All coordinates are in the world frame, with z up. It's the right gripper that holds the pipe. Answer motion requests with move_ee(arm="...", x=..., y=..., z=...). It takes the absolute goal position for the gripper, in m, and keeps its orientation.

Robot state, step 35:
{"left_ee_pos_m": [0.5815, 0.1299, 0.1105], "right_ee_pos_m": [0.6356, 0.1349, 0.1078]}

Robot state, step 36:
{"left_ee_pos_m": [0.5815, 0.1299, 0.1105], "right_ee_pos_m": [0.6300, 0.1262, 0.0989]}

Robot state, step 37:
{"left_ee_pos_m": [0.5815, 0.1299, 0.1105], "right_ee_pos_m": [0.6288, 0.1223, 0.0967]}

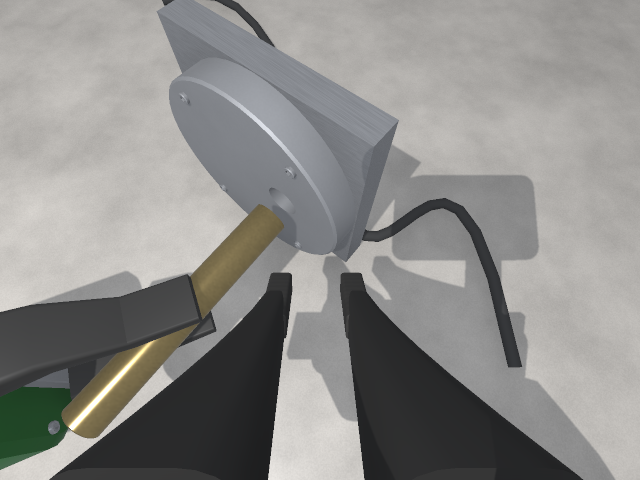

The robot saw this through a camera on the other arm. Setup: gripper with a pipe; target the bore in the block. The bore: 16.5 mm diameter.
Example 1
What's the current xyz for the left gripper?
[0.5815, 0.1299, 0.1105]
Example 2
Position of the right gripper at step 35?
[0.6356, 0.1349, 0.1078]
